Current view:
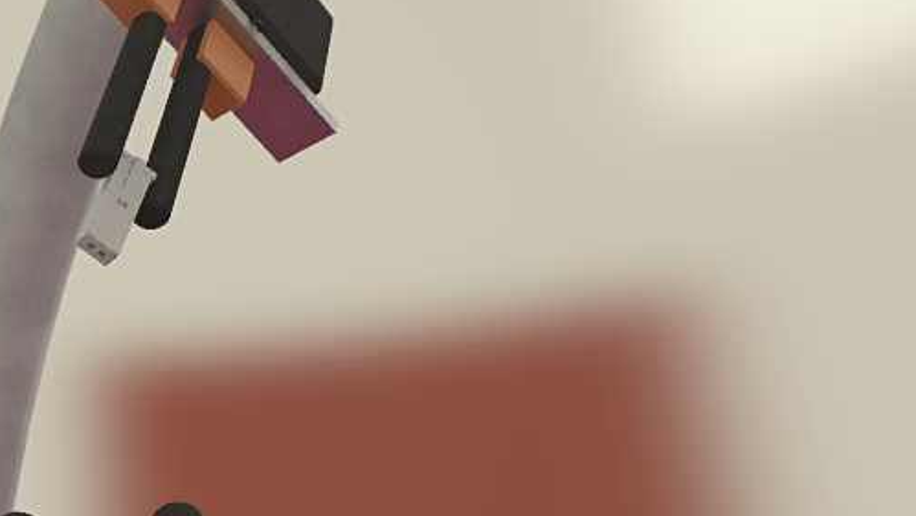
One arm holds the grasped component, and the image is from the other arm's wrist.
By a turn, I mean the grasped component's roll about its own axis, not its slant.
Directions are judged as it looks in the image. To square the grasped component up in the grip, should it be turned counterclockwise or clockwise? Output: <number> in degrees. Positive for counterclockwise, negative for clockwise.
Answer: -11.7

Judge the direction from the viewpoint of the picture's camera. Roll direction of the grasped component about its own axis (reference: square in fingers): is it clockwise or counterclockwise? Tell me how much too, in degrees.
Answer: Counterclockwise, 11.7°
